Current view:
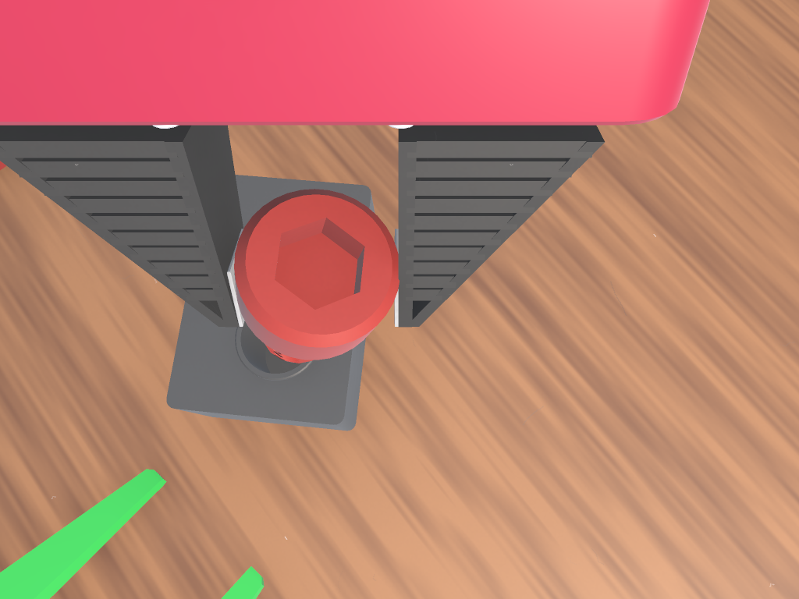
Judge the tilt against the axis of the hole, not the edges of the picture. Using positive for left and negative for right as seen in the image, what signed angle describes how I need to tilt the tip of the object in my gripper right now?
-15°

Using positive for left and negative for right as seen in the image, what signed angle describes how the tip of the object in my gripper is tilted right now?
15°

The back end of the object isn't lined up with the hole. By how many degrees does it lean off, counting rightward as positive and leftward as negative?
+15°

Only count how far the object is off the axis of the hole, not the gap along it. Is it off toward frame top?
Yes

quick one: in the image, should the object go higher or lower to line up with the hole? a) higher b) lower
b

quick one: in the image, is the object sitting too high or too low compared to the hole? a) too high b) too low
a

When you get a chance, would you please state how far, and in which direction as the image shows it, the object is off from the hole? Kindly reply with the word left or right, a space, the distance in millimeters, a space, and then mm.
right 7 mm

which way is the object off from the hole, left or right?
right
